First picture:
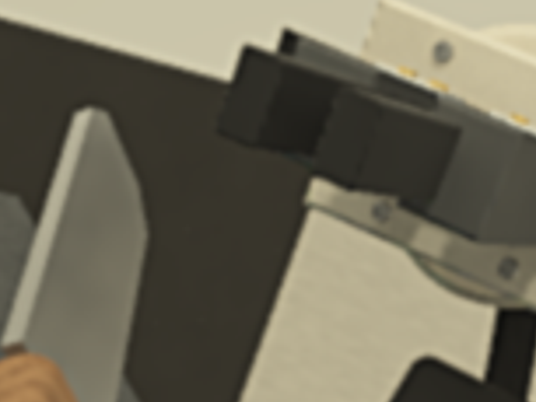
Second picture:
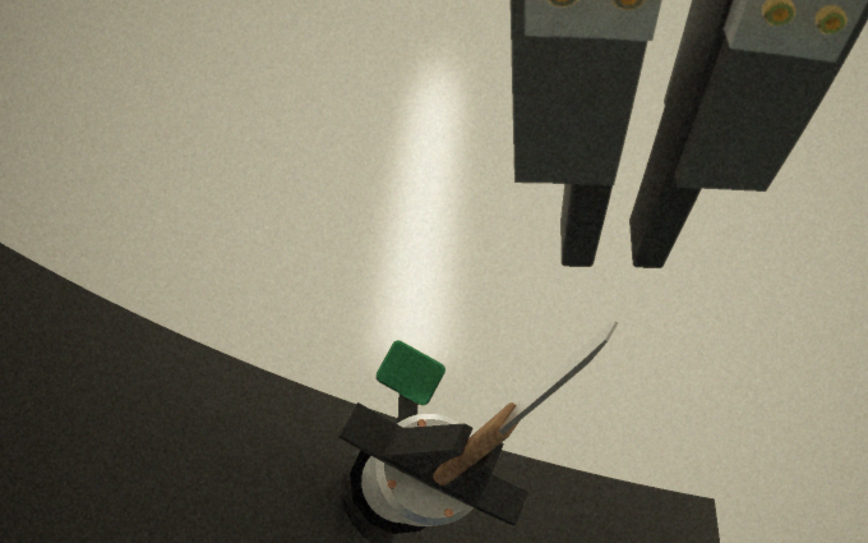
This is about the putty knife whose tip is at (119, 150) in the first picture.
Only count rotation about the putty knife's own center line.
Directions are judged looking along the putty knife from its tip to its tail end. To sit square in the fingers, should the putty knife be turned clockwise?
No

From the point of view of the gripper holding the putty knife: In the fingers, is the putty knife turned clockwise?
No
